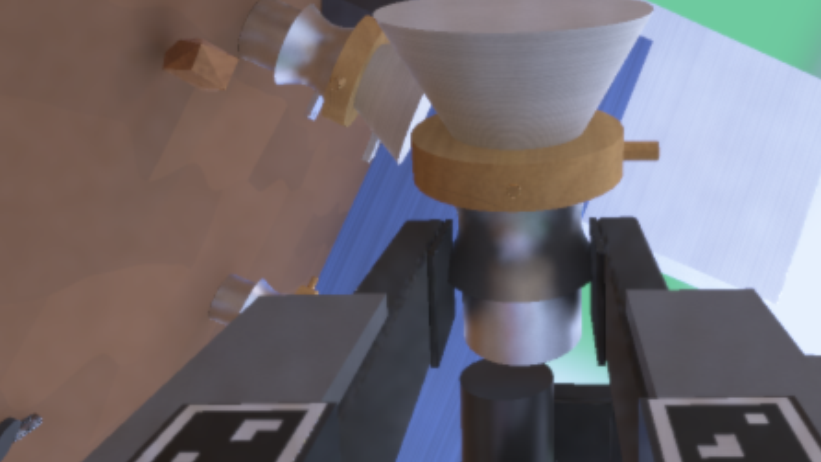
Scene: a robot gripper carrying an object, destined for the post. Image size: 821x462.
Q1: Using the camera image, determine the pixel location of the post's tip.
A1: (506, 376)
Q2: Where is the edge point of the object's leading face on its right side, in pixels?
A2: (581, 329)
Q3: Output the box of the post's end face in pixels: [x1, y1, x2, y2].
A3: [459, 355, 553, 400]
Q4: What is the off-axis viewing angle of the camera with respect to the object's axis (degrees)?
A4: 58.0°
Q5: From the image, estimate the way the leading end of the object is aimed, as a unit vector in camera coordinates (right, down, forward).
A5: [0.02, 0.96, 0.29]
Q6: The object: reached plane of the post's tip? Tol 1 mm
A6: no
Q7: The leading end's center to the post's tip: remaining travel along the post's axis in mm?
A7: 9.7 mm
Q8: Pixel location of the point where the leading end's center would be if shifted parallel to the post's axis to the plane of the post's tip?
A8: (523, 369)
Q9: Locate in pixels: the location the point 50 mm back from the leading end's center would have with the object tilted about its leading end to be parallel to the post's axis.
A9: (520, 124)
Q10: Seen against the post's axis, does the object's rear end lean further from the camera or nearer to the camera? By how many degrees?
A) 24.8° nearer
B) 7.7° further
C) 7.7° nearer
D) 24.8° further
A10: C
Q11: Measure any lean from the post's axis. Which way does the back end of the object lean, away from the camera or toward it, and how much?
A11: Toward the camera, 7.7 degrees.
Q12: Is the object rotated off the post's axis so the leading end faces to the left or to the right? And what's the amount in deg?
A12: right, 0.9°
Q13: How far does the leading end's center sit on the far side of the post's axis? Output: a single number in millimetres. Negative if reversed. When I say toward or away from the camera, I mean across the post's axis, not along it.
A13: 3.0
